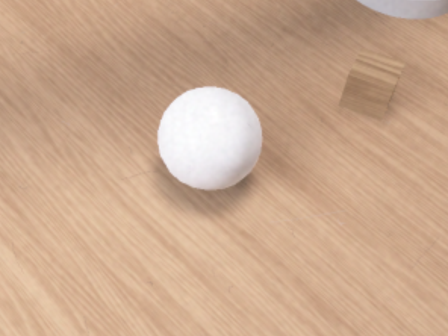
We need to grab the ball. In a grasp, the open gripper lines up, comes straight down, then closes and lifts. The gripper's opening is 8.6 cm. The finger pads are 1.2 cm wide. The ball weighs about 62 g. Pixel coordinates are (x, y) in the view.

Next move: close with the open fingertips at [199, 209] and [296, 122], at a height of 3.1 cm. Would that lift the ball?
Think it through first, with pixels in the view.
Way in: clear.
The fingers overlap it by 1.6 cm from their tips.
They meet a corner or a slope.
That's too steep for friction to hold.
Answer: No
